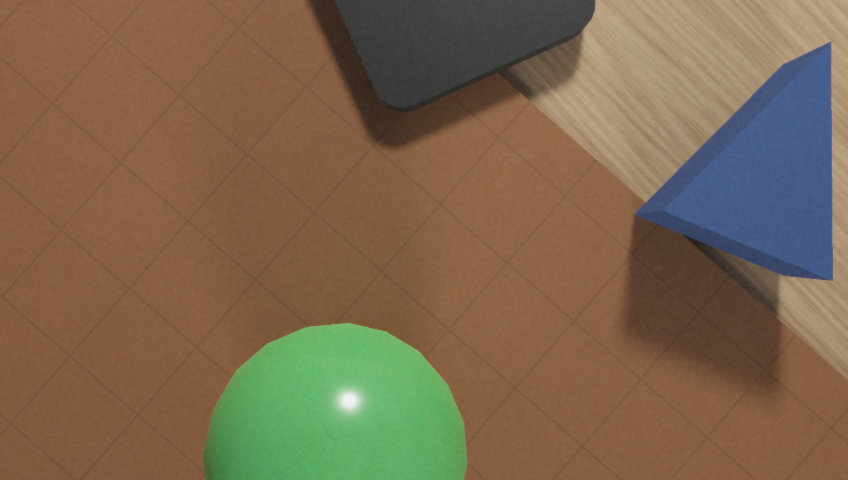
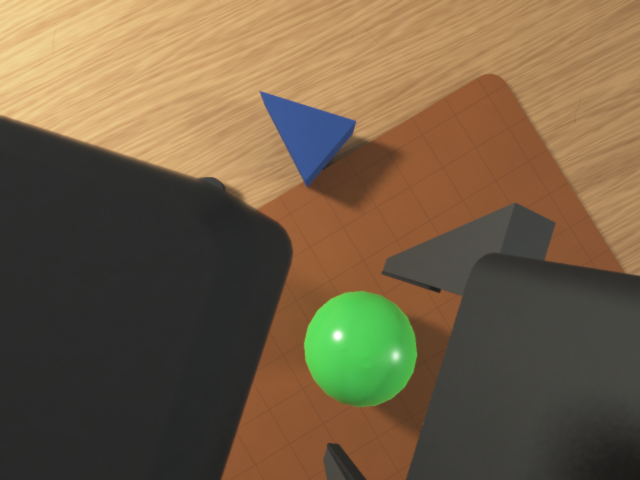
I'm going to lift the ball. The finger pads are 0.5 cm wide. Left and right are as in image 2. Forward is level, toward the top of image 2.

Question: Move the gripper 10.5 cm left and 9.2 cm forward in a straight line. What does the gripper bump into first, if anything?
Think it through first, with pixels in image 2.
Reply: Path of the gripper's tip: (359, 358) to (103, 132)
Height above the table: 10.2 cm to 10.2 cm
Nothing is in the way.
Answer: Nothing
